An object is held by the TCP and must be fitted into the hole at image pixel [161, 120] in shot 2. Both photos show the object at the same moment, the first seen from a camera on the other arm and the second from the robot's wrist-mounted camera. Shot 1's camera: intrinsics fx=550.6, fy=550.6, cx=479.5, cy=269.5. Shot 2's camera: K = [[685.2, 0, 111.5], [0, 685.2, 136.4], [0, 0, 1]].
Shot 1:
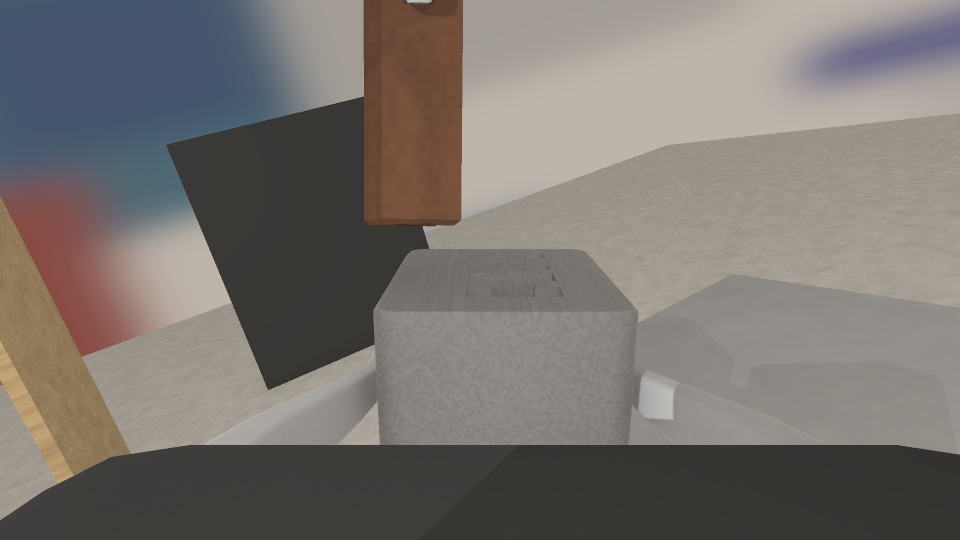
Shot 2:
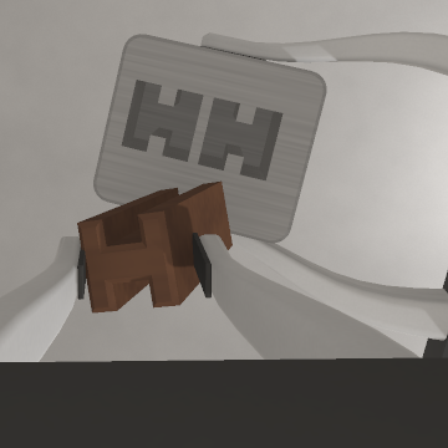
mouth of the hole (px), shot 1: (507, 260)
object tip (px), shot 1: (410, 225)
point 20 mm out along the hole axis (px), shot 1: (508, 188)
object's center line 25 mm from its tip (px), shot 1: (411, 121)
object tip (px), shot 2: (196, 216)
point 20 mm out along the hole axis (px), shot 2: (156, 124)
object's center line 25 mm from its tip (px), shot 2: (176, 229)
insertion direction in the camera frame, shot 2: [0.15, -0.08, 0.99]
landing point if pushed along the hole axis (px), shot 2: (197, 208)
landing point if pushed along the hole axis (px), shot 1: (412, 275)

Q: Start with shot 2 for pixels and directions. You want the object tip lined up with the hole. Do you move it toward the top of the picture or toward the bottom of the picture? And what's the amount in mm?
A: 27.7 mm up

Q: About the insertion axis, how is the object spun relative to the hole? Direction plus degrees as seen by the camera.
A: CCW 24°

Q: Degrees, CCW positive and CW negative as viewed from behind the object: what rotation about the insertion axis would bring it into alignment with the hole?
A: -24°

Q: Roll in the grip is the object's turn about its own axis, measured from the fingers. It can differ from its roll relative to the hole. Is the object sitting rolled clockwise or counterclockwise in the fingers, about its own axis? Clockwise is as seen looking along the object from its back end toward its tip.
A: counterclockwise

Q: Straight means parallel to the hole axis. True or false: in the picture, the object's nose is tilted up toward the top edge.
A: False

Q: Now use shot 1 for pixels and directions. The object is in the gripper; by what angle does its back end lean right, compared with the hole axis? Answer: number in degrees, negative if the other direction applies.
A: 1

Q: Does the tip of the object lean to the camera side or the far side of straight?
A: It leans to the camera side, by 11°.

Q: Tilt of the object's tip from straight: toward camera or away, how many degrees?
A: Toward, 11°

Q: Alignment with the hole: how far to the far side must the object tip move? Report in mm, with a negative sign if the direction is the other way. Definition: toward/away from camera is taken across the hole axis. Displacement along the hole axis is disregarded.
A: 16.5

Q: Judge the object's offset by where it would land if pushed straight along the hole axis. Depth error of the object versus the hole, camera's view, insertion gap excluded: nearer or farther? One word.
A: nearer
